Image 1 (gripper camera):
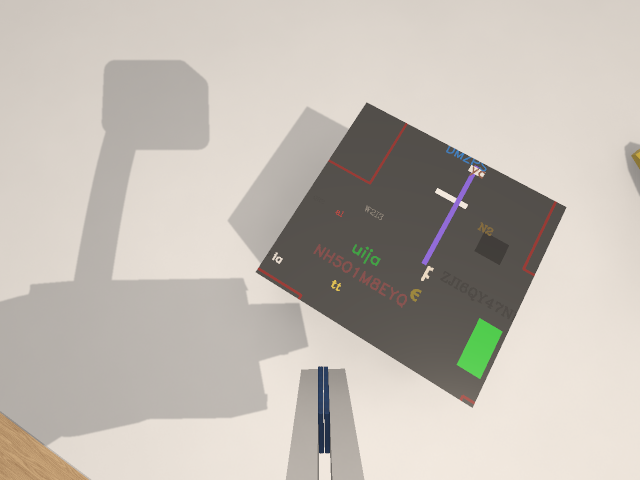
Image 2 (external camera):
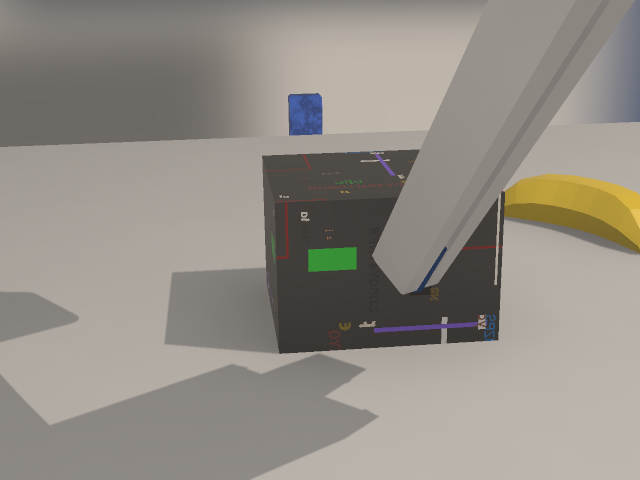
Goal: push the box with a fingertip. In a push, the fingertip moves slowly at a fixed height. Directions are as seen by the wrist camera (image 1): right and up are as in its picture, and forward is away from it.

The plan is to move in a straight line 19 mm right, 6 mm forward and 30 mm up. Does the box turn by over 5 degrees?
No
